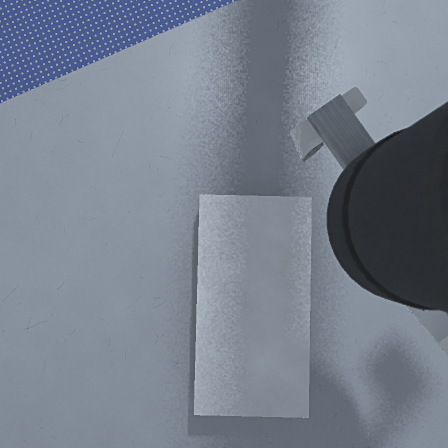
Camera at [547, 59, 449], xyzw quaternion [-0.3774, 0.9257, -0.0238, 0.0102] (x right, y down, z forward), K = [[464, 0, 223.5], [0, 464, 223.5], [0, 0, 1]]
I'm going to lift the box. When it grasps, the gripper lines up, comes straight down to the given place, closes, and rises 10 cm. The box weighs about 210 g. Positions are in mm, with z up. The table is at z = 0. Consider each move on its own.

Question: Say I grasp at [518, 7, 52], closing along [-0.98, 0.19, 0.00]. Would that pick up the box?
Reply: No

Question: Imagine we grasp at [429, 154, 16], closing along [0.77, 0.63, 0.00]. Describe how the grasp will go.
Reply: A finger catches its edge, and pushes it aside.

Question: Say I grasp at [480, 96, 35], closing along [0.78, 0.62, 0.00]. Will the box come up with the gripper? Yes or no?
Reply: Yes

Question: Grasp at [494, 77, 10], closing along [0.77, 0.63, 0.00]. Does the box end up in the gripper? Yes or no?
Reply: Yes

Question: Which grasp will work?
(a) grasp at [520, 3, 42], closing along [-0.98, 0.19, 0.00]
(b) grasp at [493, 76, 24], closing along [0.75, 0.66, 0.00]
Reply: (b)
